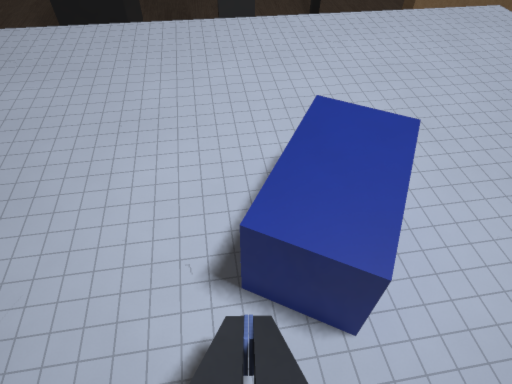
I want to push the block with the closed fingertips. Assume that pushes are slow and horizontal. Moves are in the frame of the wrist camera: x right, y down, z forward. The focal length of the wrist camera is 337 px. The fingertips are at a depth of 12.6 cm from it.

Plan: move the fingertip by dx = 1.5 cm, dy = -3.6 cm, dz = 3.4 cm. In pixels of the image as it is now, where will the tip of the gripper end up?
[282, 224]

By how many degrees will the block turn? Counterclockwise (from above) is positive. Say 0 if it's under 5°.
-9
